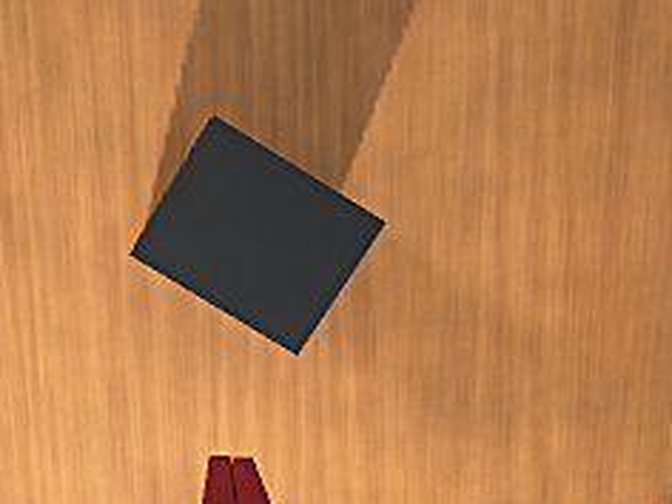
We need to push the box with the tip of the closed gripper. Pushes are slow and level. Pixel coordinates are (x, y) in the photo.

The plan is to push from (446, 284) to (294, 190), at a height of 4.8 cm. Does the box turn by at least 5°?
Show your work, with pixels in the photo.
In the photo, it goes mostly left.
The center of mass is at (247, 224).
The push's line passes above the center of mass.
Pushing left, above the center of mass, turns it counterclockwise.
Answer: Yes
